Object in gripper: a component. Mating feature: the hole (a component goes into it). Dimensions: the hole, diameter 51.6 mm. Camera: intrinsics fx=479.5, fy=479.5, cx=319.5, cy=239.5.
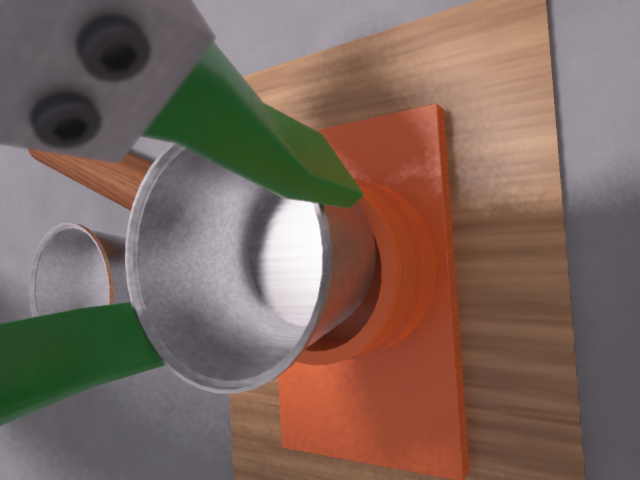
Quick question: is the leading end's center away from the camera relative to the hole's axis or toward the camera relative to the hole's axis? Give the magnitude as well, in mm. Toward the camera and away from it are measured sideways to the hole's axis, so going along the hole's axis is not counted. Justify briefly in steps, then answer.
Leading end at (306, 254), hole at (307, 270)
Gap along the axis ≈ 1.3 mm
Pushed straight in, it lands at (309, 254)
Its miss has a component of 2.4 px toward the camera
Scale that way ≈ 2.63 px/mm
Offset = 2.4 / 2.63 = 0.9 mm
Answer: Toward, 0.9 mm
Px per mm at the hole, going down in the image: 3.1
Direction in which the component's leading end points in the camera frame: [0.52, 0.01, 0.85]
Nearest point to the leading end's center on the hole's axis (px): (305, 270)
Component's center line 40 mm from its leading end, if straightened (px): (218, 257)
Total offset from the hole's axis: 5.2 mm
